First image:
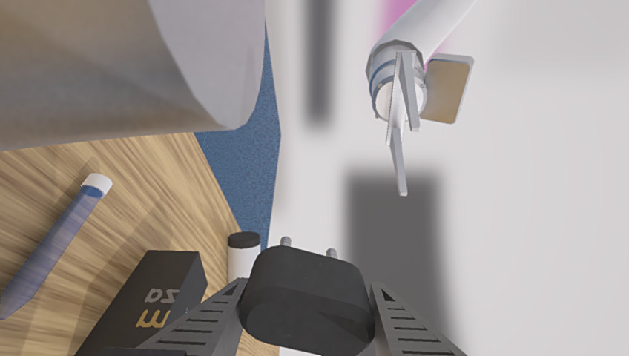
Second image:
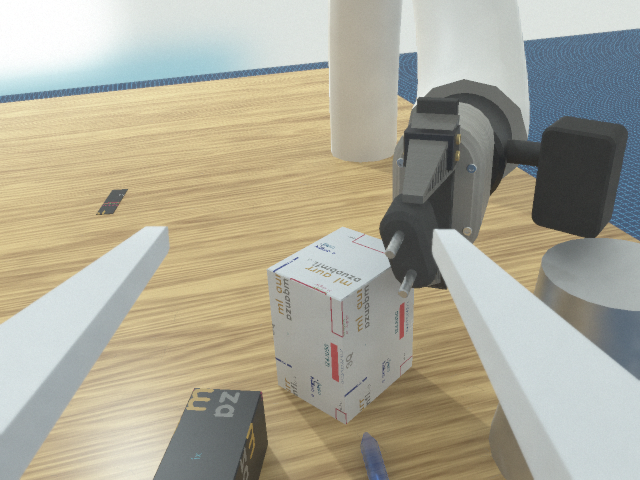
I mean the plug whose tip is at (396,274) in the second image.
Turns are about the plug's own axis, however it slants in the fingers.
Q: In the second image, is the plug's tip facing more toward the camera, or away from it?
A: Toward

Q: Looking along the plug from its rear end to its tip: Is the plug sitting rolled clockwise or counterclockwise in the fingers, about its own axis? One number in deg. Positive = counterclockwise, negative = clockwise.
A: -17

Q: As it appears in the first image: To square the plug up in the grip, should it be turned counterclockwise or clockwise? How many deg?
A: Counterclockwise, 17 degrees

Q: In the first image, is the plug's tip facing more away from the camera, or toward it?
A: Away

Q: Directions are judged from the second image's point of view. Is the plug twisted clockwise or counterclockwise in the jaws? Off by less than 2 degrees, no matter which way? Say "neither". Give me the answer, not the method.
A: Counterclockwise
